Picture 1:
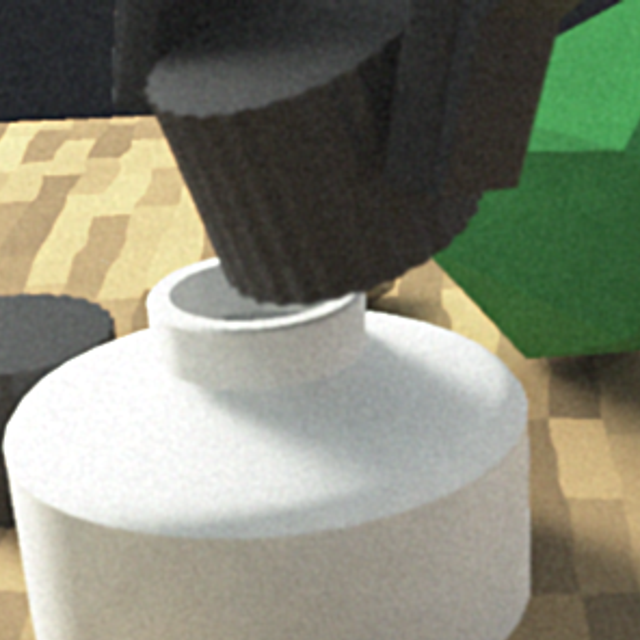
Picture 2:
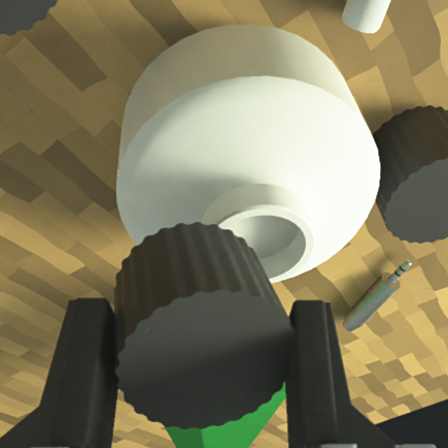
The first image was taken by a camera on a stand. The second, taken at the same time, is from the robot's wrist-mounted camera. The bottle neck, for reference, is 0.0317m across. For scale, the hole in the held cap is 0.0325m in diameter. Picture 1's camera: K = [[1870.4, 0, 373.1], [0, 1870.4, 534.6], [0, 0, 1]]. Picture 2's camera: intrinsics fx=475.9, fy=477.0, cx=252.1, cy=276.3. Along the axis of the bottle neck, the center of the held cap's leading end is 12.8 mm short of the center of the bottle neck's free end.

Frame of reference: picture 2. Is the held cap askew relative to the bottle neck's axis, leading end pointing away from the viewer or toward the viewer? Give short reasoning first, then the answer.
If it were straight, the held cap would be seen about 51° from end-on
It's seen about 35° from end-on
Its back end leans 51 - 35 = 16° toward the viewer, so its leading end points away from the viewer
=> away
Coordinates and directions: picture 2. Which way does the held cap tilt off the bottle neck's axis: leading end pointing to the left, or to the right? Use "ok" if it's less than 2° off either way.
left
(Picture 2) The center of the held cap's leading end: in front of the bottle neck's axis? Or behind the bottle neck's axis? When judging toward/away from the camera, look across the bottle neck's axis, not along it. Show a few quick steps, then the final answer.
Picture 2: leading end at [191, 289], bottle neck at [259, 250]
Picture 1: leading end at [352, 227], bottle neck at [256, 288]
Let g be the gap along the axis, d the offset away from picture 2's camera, and s the offset to the right in picture 2
s ≈ -19.2 mm
In picture 2 it looks 6.5 mm out along the axis: 0.73 g + 0.68 d + 0.07 s = 6.5
In picture 1 it looks 13.9 mm across the axis (right is positive): 0.6 d - 0.8 s = 13.9
Solving: g = 13.0 mm, d = -2.4 mm
=> in front
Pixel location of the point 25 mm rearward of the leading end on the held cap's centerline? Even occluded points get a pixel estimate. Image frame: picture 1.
[290, 64]
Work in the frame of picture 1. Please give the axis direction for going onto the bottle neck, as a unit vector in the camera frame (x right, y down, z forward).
[0.05, 0.88, 0.48]
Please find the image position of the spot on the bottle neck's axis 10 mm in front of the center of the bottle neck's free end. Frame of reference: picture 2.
[264, 277]
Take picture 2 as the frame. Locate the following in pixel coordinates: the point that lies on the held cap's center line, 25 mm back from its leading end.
[208, 354]
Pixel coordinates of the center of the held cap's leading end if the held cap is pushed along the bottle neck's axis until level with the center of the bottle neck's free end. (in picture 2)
[189, 252]
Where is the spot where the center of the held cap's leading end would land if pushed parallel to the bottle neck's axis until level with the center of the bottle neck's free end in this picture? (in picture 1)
[357, 314]
